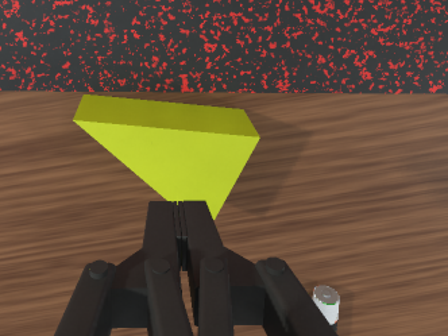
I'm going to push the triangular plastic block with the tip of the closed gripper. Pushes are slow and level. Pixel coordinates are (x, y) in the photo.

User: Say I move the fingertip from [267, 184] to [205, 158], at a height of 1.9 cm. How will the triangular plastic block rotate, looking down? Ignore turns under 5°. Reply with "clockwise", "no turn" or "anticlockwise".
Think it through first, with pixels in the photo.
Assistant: In the photo, it goes mostly left.
The center of mass is at [178, 148].
The push's line passes through the center of mass.
Pushing left, through the center of mass, slides it with almost no turn.
Answer: no turn
